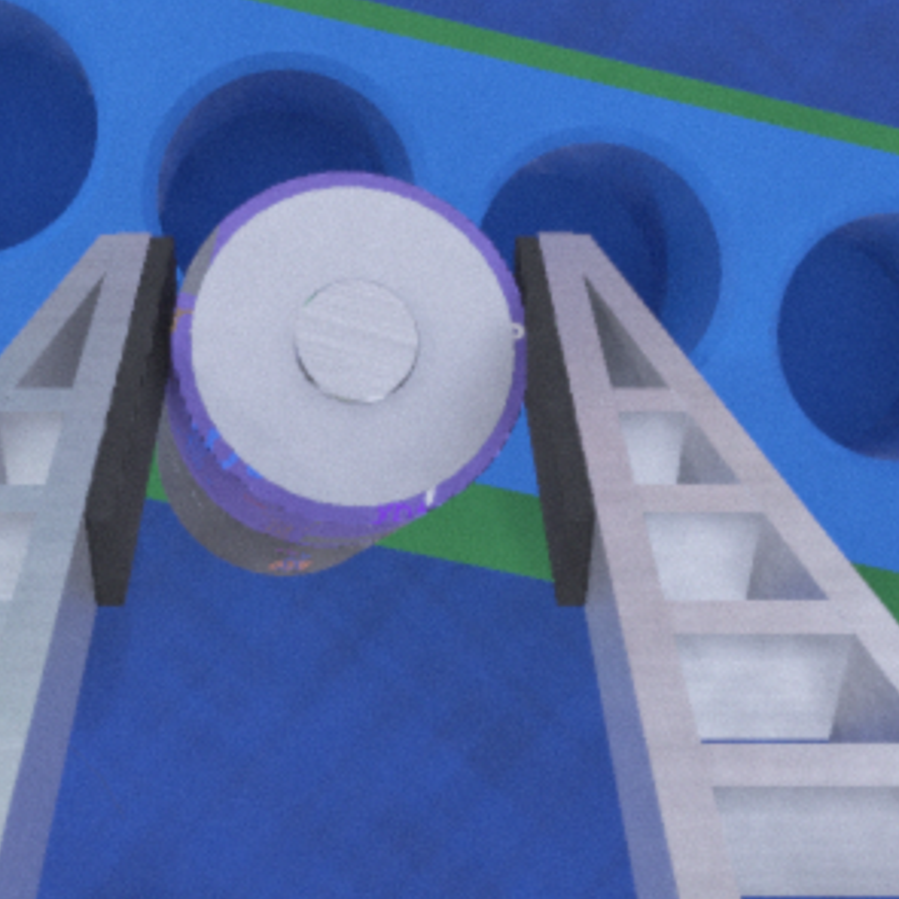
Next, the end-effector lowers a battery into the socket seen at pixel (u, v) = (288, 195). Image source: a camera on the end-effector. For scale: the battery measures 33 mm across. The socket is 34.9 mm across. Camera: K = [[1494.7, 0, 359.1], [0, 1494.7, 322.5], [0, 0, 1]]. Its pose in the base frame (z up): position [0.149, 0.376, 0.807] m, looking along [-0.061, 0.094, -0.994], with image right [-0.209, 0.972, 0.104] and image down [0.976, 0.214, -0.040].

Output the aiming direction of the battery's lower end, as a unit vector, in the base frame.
[0.20, -0.01, -0.98]

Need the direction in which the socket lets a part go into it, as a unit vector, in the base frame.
[0.00, 0.00, -1.00]

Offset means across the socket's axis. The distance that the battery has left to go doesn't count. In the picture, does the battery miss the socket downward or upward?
It misses downward in the picture.

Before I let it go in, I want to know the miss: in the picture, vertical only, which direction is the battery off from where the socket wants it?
Down

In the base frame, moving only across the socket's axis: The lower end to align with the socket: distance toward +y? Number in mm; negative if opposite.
-6.4

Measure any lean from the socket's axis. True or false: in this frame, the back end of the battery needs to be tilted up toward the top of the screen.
False
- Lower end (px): (284, 447)
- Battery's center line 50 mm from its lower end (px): (338, 367)
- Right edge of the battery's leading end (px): (409, 448)
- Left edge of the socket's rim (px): (156, 194)
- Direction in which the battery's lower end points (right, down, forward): [-0.15, 0.24, 0.96]
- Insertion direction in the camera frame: [-0.10, 0.04, 0.99]
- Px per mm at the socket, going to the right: 7.5

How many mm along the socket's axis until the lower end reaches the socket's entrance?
Can't tell exactly when looking along the axis: about 0 to 12 mm. A side view would settle it.
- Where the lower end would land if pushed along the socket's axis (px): (283, 446)
